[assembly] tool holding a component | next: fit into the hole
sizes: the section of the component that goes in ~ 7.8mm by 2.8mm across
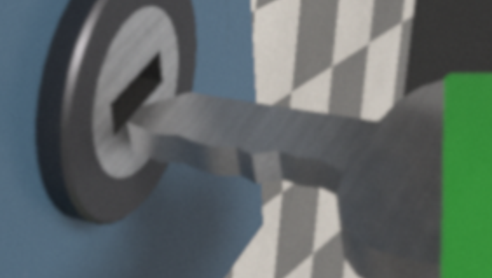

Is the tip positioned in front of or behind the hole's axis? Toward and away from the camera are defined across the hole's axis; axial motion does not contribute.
Behind
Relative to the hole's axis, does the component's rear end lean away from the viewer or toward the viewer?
Toward
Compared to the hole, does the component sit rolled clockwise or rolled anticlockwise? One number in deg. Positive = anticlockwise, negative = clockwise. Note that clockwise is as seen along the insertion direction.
+1.2
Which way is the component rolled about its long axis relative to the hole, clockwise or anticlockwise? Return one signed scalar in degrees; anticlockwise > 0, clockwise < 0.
+1.2
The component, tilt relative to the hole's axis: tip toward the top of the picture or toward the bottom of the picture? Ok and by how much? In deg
3.7° down
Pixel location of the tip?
(137, 128)
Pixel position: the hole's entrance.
(136, 92)
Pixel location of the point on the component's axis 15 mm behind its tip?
(309, 156)
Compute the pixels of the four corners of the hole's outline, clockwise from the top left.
(159, 49), (162, 82), (113, 137), (109, 103)
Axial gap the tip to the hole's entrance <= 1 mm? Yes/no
Yes
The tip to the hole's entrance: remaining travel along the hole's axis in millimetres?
0 mm
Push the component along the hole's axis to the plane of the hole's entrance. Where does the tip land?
(134, 127)
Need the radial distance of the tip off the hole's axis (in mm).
3
